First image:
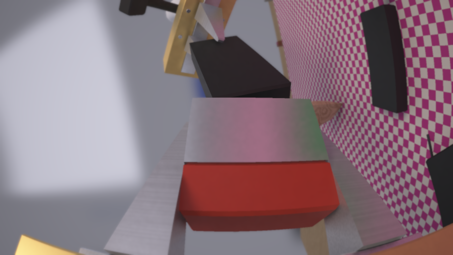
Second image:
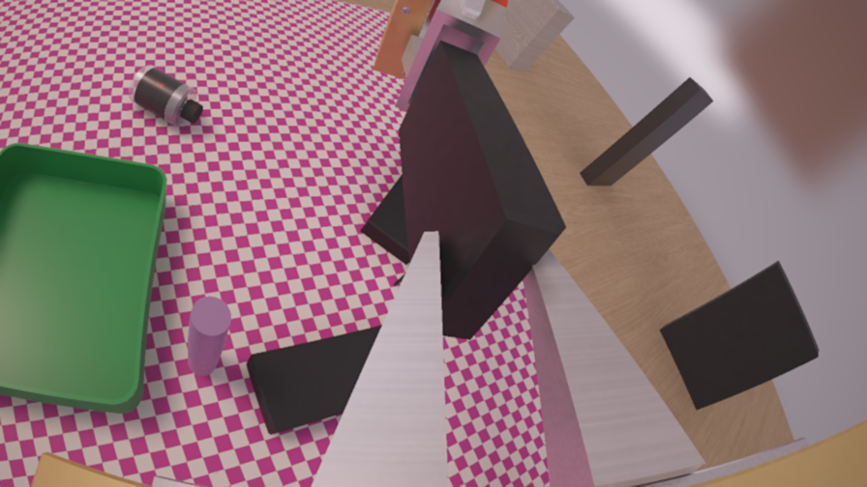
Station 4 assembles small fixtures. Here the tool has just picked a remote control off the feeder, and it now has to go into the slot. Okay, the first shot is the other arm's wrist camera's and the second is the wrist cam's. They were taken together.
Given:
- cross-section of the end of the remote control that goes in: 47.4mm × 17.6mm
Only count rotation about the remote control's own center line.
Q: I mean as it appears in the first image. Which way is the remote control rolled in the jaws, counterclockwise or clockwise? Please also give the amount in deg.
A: Counterclockwise, 24°
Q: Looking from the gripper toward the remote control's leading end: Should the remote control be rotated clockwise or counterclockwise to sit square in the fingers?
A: Counterclockwise
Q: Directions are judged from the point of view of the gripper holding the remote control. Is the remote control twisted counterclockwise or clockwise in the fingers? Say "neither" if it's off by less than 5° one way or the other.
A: Clockwise
